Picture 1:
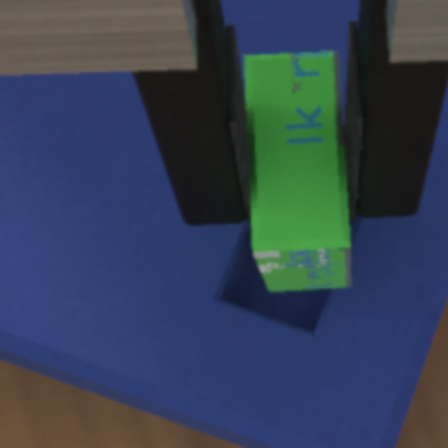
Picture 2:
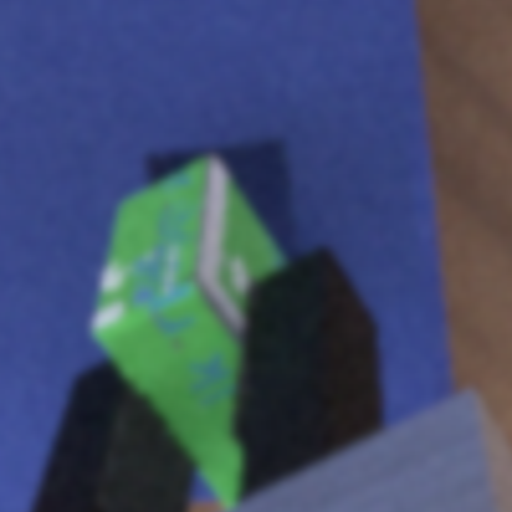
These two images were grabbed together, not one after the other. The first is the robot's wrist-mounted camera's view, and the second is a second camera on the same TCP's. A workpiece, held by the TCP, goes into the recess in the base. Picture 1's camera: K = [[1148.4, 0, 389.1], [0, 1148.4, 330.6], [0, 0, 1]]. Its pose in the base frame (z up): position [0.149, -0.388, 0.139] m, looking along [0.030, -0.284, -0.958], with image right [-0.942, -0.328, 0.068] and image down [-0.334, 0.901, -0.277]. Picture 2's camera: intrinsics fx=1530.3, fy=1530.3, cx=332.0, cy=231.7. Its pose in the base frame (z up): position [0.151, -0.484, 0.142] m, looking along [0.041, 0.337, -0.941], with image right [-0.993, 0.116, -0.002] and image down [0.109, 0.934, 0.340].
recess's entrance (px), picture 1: (300, 230)
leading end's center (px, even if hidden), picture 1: (306, 206)
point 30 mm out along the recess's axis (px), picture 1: (297, 116)
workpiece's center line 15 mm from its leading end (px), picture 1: (300, 170)
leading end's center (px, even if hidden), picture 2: (227, 261)
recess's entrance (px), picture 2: (231, 266)
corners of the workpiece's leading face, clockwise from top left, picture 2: (133, 202), (210, 161), (316, 318), (242, 355)
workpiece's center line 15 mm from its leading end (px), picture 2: (220, 351)
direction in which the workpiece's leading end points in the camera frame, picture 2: [-0.02, -0.47, 0.88]
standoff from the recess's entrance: 0.4 cm
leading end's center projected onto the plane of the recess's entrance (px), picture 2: (229, 248)
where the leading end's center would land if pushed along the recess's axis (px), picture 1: (306, 217)
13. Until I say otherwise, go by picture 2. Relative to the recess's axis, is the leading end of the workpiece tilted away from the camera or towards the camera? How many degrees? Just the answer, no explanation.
8° towards
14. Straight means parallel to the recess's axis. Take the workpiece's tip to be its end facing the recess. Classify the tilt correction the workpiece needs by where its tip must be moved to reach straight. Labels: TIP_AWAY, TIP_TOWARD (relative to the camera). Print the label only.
TIP_AWAY
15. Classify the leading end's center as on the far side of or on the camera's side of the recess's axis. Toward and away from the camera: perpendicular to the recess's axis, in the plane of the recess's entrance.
camera's side
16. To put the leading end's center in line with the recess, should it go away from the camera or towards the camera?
away
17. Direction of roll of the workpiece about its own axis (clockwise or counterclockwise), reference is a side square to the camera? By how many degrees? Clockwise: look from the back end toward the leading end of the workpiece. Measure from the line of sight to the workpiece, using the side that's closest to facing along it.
35° counterclockwise
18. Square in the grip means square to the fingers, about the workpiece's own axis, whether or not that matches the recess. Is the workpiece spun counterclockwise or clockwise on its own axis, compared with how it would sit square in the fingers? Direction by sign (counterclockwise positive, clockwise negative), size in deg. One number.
0
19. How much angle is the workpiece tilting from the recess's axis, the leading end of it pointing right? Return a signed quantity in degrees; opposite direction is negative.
-3
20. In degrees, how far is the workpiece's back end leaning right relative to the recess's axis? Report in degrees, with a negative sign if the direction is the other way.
3
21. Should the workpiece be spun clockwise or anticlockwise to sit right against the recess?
clockwise
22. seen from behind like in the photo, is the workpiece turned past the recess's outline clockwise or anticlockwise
anticlockwise
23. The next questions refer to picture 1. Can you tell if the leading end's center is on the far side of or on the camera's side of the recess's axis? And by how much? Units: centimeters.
0.2 cm to the far side
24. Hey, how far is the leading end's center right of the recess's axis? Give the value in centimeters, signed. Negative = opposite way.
0.1
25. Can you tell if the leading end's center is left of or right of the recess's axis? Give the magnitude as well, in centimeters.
0.1 cm right
